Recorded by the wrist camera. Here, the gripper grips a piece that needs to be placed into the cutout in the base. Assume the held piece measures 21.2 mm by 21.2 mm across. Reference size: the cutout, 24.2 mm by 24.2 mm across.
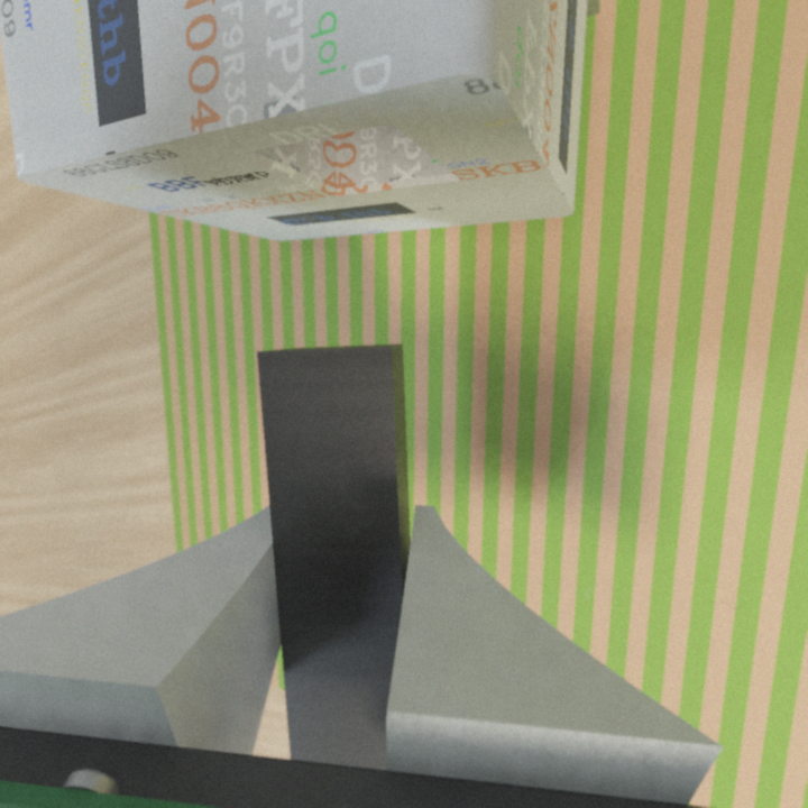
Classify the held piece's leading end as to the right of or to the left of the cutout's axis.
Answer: Left

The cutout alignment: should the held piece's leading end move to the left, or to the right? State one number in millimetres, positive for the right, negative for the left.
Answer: 3.6

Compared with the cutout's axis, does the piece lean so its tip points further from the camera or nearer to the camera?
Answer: Further

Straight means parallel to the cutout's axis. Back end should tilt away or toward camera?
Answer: away

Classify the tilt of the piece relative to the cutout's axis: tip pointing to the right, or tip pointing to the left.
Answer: Left

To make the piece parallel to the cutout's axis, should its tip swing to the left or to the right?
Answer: Right

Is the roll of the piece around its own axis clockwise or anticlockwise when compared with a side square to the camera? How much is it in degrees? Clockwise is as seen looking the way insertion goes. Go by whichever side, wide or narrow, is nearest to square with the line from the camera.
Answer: 12° anticlockwise

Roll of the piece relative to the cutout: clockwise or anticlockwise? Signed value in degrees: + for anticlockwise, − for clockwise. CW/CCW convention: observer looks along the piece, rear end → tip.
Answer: -22
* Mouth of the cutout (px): [357, 168]
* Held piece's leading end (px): [338, 347]
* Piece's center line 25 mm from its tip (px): [346, 484]
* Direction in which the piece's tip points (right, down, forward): [-0.04, -0.99, -0.14]
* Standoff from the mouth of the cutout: 28.9 mm
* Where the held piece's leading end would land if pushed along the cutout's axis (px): [335, 171]
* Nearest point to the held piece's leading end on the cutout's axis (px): [358, 347]
